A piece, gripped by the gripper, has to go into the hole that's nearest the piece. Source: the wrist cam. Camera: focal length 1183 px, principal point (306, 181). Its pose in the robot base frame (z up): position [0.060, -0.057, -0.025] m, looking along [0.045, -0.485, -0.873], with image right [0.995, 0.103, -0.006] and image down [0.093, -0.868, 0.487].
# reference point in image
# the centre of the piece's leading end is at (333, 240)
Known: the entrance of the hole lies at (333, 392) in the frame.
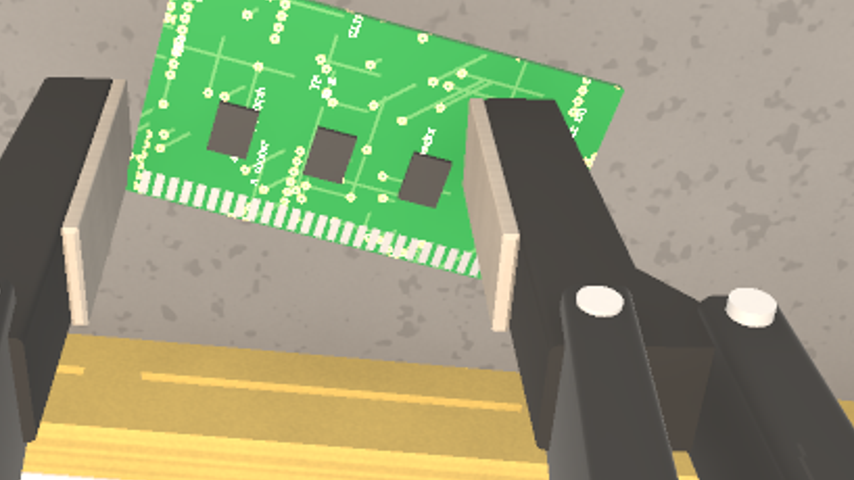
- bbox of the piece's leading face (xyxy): [130, 187, 528, 292]
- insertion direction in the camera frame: [-0.10, 0.87, 0.49]
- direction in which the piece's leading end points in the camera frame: [-0.28, 0.86, 0.43]
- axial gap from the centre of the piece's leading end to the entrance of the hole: 32 mm
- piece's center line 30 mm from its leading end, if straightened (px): (358, 51)
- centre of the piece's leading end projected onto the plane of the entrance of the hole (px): (310, 410)
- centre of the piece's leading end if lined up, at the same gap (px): (357, 224)

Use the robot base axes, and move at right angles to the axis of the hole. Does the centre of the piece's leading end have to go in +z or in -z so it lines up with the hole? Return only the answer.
-z

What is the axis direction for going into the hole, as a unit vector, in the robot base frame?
[0.00, -1.00, 0.00]

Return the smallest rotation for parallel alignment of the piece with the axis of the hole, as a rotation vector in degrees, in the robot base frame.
[2, 0, 10]

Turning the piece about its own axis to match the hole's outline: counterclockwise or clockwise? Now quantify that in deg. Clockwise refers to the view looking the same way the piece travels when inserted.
0 degrees

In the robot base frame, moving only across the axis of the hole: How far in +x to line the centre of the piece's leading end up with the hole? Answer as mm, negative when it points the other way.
4

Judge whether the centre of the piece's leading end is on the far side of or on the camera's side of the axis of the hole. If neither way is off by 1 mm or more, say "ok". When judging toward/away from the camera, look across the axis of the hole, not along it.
camera's side

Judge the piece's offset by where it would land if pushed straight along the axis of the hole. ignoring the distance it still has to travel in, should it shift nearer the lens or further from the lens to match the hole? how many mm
further from the lens, 5 mm

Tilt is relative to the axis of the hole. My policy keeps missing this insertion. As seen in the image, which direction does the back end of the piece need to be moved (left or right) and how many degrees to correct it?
Left, 10 degrees

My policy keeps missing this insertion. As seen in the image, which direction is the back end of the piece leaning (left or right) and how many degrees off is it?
Right, 10 degrees

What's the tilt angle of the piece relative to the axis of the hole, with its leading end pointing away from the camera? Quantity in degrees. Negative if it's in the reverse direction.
-3

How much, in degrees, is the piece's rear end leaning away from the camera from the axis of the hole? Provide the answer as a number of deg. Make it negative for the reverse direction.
3
